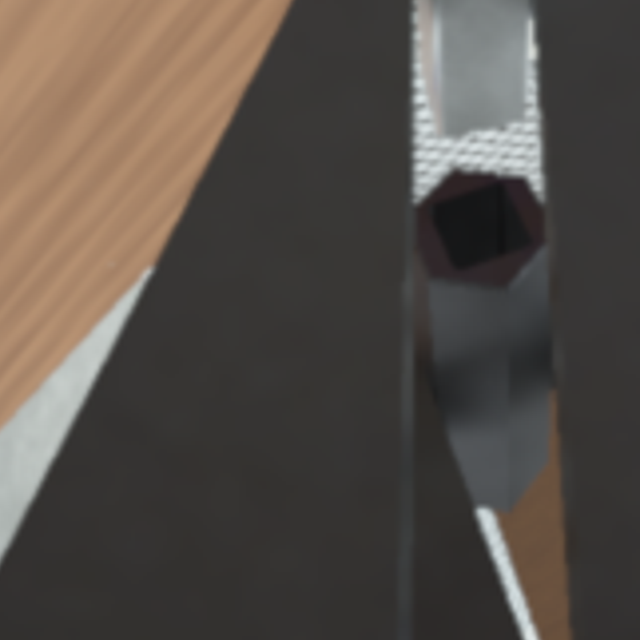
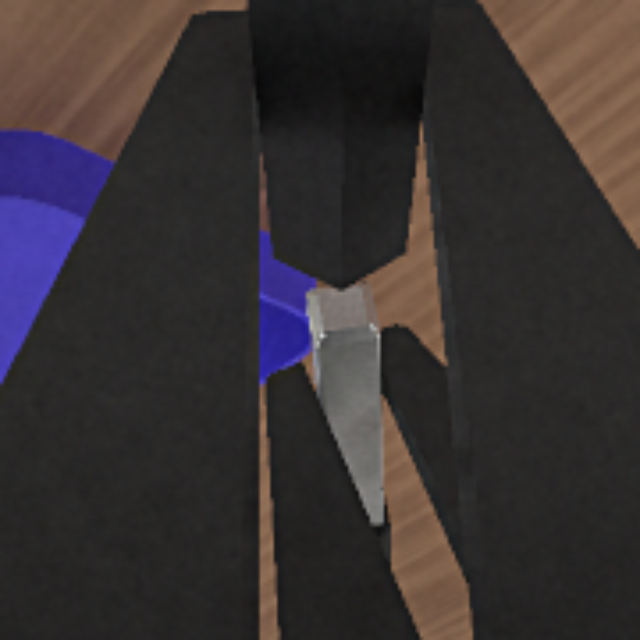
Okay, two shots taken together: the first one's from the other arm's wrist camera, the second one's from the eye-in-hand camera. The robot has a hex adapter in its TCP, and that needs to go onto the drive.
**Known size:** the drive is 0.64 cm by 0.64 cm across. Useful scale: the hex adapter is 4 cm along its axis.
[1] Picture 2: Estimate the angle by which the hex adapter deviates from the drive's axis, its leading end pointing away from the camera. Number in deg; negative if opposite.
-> 7

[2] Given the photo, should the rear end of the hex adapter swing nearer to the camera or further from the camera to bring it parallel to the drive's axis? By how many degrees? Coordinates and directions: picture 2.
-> further, 7°

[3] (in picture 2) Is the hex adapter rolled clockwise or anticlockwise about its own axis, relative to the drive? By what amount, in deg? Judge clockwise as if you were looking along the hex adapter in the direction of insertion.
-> clockwise, 7°

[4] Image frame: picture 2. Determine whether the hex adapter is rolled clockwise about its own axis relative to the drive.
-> yes
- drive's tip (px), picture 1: (473, 100)
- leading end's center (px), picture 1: (479, 225)
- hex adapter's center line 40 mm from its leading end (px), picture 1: (485, 451)
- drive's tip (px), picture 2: (342, 308)
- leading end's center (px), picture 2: (338, 222)
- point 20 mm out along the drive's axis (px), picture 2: (334, 184)
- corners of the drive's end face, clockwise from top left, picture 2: (311, 289), (364, 280), (374, 327), (319, 337)
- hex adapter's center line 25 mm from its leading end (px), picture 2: (338, 48)
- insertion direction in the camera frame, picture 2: [0.02, 0.67, 0.74]
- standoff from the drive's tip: 16 mm
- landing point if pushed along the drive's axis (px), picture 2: (344, 321)
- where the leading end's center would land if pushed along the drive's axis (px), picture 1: (479, 116)
